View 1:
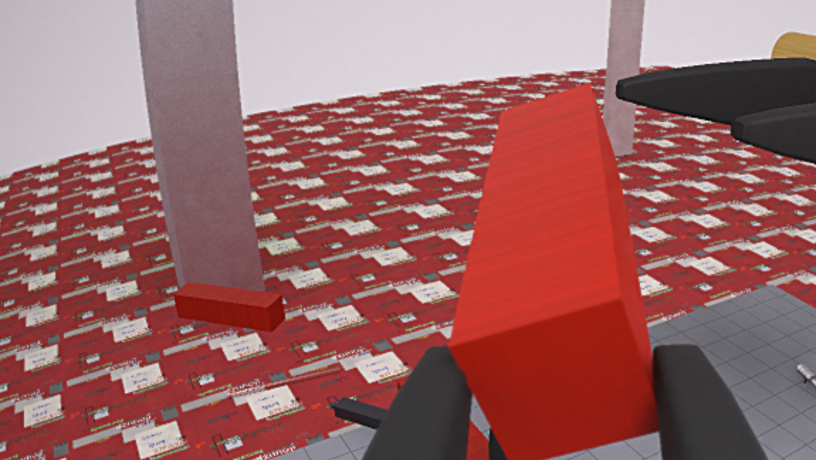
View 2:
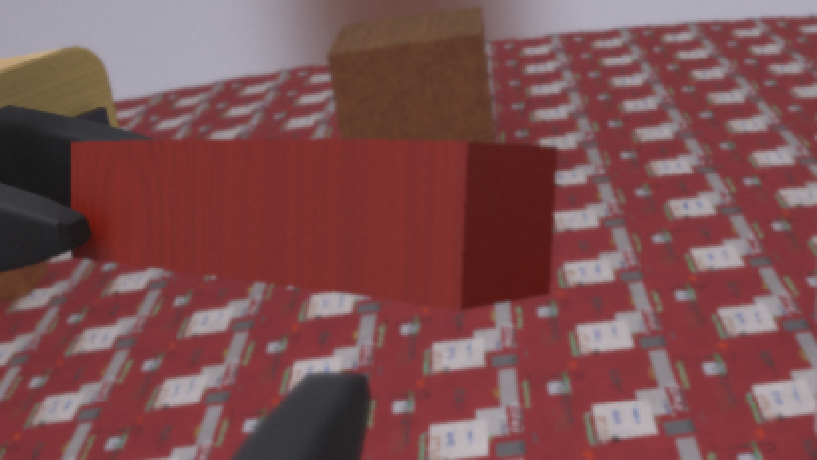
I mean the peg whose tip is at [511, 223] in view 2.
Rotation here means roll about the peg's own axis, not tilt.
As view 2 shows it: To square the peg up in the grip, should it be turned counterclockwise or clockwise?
counterclockwise

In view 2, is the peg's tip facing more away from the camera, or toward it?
toward
